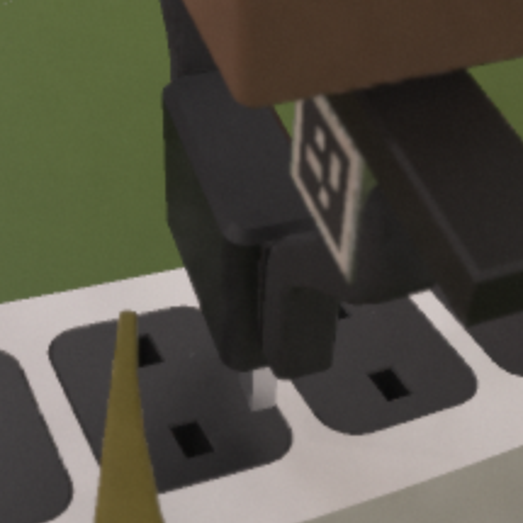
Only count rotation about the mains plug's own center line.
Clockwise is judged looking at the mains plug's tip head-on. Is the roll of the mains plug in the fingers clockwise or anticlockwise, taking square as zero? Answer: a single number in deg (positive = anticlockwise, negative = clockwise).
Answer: 0
